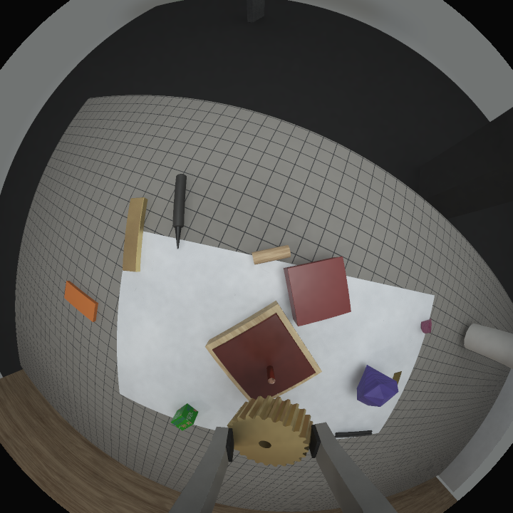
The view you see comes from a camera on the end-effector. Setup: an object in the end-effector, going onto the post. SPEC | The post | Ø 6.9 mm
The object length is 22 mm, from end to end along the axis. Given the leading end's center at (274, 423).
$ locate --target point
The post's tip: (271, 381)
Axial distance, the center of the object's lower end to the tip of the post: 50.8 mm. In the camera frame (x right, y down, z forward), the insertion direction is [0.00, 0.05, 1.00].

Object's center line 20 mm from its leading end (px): (266, 442)
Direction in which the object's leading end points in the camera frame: [0.34, 0.06, 0.94]
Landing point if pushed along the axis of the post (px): (270, 386)
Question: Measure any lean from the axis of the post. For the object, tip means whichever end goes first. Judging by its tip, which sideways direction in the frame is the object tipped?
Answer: Right
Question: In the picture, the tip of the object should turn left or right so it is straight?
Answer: left
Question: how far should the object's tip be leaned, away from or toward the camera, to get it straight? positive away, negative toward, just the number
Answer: -3°
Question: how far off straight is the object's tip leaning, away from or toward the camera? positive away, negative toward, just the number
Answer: +3°
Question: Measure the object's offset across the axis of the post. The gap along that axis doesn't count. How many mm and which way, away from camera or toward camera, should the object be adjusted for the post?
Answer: 5.3 mm toward the camera.
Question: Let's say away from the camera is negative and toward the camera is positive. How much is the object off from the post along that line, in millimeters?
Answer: -5.3 mm
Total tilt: 20 degrees
